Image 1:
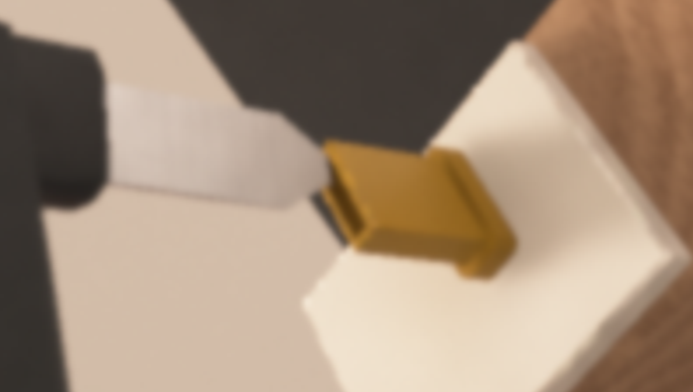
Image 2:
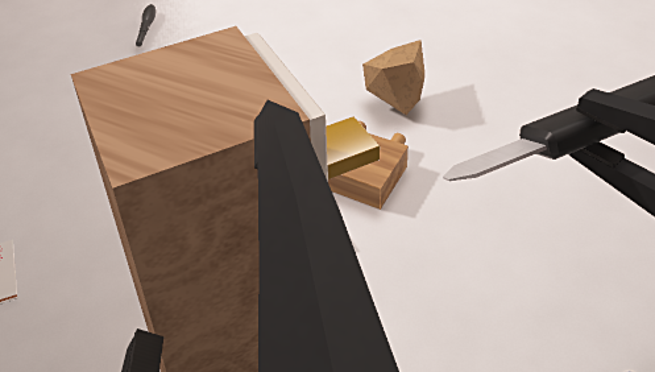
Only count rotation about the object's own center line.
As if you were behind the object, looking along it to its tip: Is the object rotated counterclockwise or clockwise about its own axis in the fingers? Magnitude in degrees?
clockwise, 26°

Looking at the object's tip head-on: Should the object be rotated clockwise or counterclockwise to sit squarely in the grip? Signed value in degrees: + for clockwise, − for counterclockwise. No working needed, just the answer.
26

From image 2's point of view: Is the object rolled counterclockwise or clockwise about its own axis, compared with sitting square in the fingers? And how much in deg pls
counterclockwise, 26°
